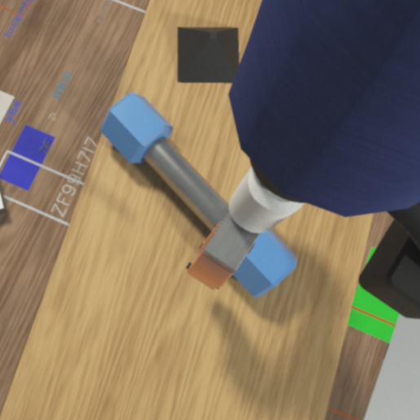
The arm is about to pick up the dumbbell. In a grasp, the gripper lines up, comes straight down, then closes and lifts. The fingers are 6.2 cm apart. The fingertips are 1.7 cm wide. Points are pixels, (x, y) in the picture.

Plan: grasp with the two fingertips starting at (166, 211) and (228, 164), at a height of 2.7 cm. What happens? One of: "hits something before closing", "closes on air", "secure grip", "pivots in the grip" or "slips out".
slips out
